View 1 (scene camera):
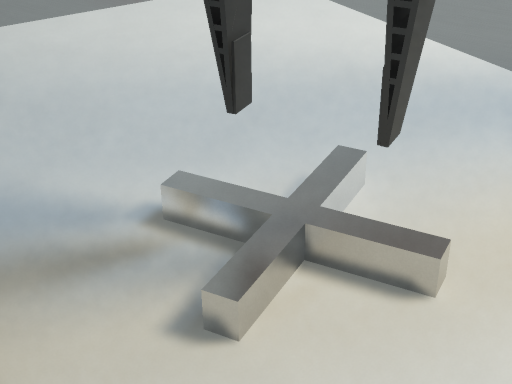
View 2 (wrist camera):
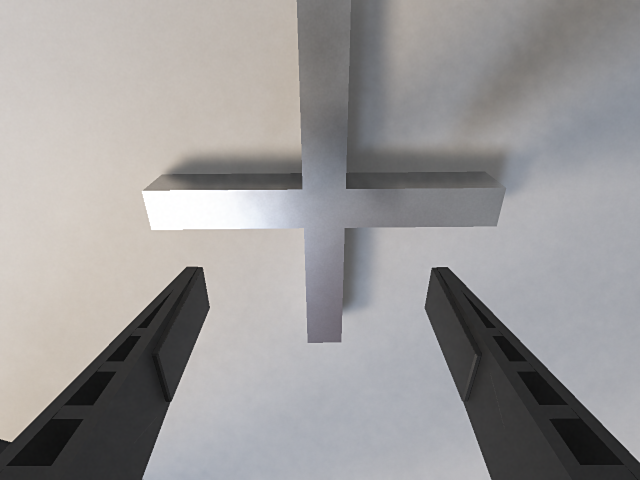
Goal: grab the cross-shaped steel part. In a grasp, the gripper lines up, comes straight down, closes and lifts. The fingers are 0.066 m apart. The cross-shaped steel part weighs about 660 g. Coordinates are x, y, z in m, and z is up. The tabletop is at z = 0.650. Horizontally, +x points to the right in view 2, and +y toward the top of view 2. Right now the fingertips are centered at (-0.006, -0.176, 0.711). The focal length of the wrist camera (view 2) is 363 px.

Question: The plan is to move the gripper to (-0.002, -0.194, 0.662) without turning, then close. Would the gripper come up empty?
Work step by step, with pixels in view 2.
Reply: Open fingertips: (250, 255) and (400, 255)
Their height above the table: 0.012 m
Way in: clear.
The fingers overlap it by 0.008 m from their tips.
Width at the pads: 0.016 m
Once gripped, the pads press on it head-on.
Weight: about 660 g
Center of mass: (323, 199), 0.025 m horizontally from the middle of where it's gripped
The pads can hold that.
Answer: No.
